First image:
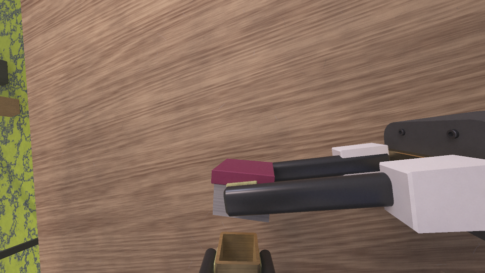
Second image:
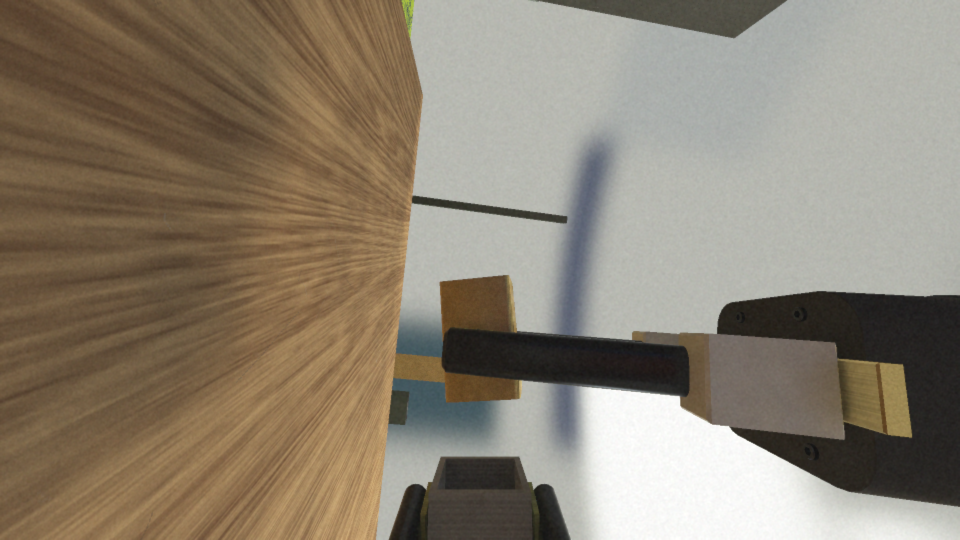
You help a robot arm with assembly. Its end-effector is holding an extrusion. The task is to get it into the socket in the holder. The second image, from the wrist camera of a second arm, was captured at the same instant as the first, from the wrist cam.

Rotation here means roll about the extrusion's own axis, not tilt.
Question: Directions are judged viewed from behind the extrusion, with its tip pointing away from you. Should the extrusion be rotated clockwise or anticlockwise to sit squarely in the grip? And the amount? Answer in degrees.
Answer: 0°

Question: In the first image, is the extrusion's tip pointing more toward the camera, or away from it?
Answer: Toward

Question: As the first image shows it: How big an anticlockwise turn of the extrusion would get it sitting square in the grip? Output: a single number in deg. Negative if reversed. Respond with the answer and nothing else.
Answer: 0
